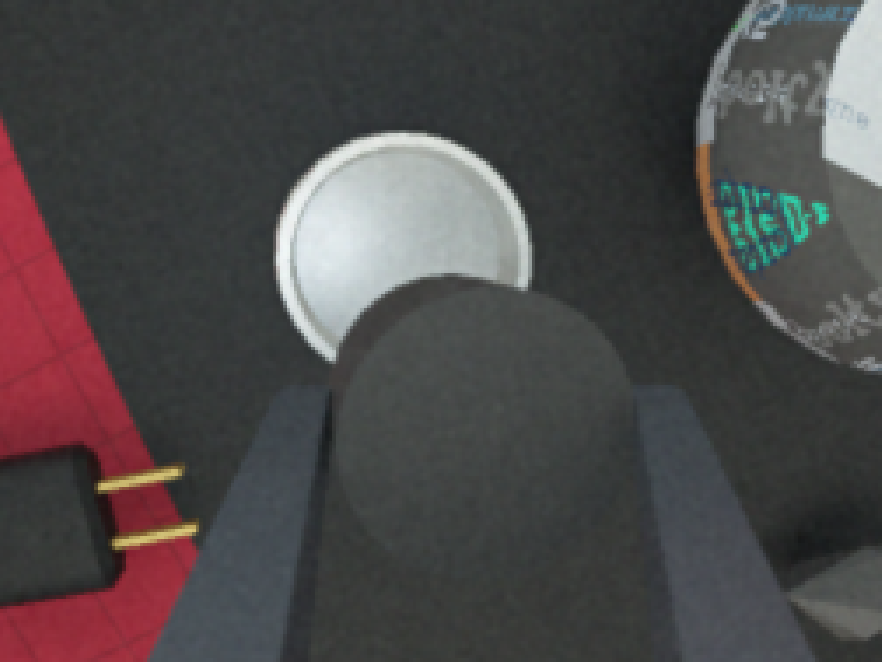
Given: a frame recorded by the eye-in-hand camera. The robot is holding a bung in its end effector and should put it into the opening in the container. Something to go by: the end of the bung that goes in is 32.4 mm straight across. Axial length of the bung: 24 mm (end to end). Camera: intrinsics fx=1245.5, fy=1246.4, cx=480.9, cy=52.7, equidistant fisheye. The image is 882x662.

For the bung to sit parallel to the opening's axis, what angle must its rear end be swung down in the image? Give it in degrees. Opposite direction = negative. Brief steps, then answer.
Leading end at [446, 389]
20 mm back along its center line: [483, 430]
If it were straight, that would be at [461, 413]
The difference has a component of 17.1 px down in the image
At about 8.62 px/mm, that's 17.1 / 8.62 = 2.0 mm
Its rear end leans asin(2.0 / 20) = 6° that way, so its leading end points up in the image
=> -6
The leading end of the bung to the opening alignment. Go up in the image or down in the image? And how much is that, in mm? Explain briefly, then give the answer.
Leading end at [446, 389], opening at [405, 259]
Gap along the axis ≈ 19.6 mm
Pushed straight in, it lands at [435, 370]
Its miss has a component of 111.1 px down in the image
Scale that way ≈ 6.89 px/mm
Offset = 111.1 / 6.89 = 16.1 mm
=> up, 16.1 mm
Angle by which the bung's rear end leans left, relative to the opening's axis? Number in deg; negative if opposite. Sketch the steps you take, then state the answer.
Leading end at [446, 389]
20 mm back along its center line: [483, 430]
If it were straight, that would be at [461, 413]
The difference has a component of 21.8 px right
At about 8.81 px/mm, that's 21.8 / 8.81 = 2.5 mm
Its rear end leans asin(2.5 / 20) = 7° that way, so its leading end points left
=> -7
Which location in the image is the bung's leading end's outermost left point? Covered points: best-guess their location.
[329, 393]
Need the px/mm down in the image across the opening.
6.9
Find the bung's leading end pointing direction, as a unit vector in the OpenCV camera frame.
[-0.23, 0.03, 0.97]
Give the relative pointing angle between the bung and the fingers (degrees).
31°
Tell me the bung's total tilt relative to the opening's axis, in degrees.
9°
